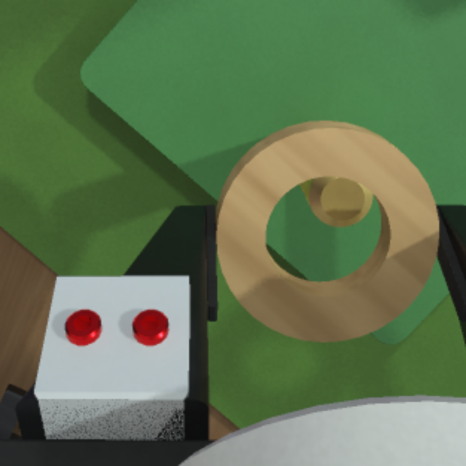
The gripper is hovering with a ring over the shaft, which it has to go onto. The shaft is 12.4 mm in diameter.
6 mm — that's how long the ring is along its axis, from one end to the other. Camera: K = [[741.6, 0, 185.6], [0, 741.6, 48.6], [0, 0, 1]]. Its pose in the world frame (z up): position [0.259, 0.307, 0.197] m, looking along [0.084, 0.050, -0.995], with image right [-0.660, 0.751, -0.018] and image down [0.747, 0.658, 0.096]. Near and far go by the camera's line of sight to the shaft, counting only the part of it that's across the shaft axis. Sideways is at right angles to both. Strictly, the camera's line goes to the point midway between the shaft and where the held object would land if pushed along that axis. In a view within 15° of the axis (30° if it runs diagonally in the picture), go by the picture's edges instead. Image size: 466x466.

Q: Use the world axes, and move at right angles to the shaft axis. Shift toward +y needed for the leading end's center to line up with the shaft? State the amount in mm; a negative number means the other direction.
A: 4.6
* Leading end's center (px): (321, 224)
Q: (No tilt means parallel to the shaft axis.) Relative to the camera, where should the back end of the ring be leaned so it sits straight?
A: Toward the camera
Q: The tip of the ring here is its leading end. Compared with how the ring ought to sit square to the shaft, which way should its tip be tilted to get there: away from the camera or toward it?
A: Away from the camera
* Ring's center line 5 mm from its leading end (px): (327, 235)
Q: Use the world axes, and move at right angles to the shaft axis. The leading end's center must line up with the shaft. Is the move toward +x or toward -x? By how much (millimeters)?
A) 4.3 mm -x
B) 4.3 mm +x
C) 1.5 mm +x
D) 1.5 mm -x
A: A
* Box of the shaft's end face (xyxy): [320, 177, 364, 220]
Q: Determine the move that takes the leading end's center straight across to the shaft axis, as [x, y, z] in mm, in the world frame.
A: [-4.3, 4.6, 0.0]
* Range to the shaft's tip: 14.7 cm
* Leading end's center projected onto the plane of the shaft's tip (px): (309, 199)
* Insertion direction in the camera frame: [0.02, -0.10, 1.00]
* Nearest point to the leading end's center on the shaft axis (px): (358, 223)
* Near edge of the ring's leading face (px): (269, 134)
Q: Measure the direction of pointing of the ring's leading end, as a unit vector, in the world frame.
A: [0.00, -0.04, -1.00]
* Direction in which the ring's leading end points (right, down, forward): [-0.01, -0.13, 0.99]
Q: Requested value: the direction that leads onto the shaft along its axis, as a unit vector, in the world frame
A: [0.00, 0.00, -1.00]
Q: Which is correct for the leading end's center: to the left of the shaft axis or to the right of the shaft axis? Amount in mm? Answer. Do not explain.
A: 5.6 mm left
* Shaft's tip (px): (342, 199)
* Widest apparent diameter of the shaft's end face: 44 px
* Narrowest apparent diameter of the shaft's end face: 42 px
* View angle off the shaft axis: 20°
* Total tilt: 3°
